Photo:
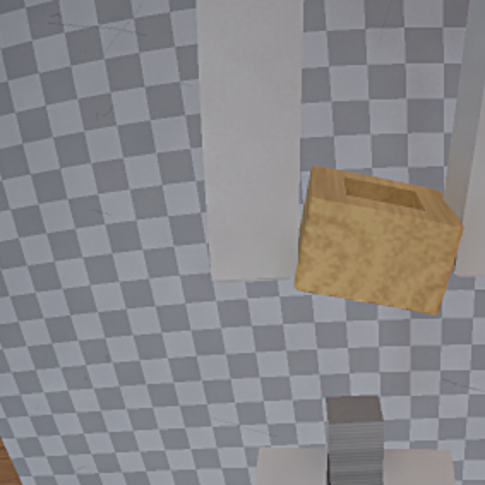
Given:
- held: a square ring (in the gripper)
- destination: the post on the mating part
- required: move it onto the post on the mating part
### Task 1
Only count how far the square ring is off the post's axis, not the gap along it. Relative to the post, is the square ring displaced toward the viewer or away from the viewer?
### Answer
Away from the viewer
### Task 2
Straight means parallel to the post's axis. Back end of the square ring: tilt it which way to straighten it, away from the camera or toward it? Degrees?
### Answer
Away from the camera, 2°
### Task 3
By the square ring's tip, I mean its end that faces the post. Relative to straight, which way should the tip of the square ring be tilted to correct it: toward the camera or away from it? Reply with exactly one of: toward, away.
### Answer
toward
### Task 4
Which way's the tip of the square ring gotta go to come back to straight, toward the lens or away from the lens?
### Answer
Toward
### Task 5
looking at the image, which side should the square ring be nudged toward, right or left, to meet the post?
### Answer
left
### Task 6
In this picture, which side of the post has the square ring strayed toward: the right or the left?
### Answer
It has strayed toward the right.
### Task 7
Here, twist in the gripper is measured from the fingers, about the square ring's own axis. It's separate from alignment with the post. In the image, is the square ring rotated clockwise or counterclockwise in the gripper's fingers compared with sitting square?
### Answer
clockwise
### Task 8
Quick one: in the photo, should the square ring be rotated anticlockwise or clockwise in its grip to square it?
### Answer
It should be rotated anticlockwise in its grip.
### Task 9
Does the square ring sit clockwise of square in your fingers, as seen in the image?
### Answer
Yes
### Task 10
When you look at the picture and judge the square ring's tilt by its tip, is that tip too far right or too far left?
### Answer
The tip is too far left.
